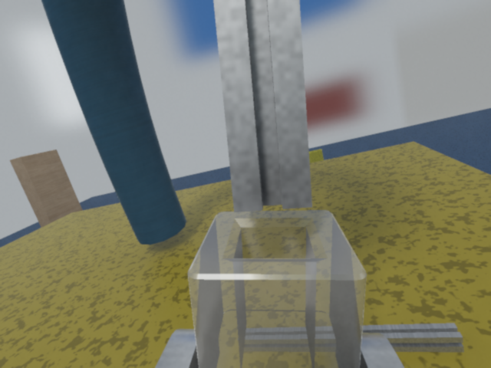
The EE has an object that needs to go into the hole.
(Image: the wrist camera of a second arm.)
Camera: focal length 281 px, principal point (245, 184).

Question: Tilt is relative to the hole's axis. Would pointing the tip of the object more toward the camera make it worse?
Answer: Yes

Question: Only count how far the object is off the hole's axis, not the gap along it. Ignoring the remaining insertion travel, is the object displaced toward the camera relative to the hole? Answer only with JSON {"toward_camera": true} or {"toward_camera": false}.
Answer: {"toward_camera": false}

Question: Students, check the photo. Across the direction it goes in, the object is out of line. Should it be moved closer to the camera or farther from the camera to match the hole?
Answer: Closer

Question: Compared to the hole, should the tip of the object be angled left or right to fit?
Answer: Left.

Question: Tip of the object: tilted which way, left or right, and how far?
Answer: 3° to the right

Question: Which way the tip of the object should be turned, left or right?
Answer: It should be turned to the left.
